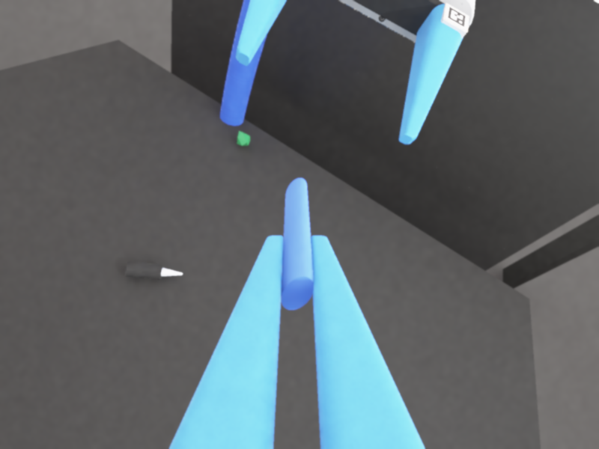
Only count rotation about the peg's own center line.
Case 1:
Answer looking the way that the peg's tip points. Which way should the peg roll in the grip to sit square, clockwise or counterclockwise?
counterclockwise
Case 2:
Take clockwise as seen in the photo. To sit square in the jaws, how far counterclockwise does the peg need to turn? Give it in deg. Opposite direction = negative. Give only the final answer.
20.7
